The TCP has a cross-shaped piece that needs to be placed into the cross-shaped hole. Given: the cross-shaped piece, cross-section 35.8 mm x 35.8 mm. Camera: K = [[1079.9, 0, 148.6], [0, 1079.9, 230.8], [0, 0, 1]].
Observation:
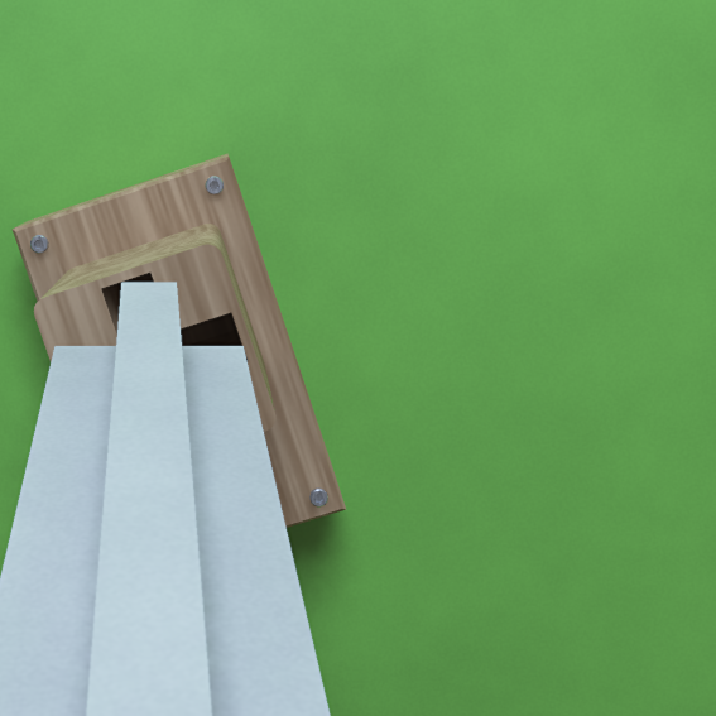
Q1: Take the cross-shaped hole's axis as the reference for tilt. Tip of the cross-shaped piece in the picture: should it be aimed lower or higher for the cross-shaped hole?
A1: lower
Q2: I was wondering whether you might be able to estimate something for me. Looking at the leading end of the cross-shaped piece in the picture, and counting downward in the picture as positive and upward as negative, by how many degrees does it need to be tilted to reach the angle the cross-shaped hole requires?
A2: +9°
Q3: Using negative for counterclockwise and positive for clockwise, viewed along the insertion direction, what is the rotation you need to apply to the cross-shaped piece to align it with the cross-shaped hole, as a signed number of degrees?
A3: -19°
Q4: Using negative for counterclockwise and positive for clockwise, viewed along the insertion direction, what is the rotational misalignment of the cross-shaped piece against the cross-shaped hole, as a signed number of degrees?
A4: +19°
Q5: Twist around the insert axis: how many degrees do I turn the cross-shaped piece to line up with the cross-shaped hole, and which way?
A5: 19°, counterclockwise
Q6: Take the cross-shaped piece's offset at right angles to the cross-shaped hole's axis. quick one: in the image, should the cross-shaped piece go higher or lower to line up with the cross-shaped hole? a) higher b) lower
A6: b
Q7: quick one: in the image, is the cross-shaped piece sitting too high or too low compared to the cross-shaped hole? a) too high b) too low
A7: a
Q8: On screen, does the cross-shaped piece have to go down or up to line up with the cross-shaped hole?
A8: Down
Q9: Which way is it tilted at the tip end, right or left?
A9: left
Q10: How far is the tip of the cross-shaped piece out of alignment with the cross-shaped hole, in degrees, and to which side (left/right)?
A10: 3 degrees, left
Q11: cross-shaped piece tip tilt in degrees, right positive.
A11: -3
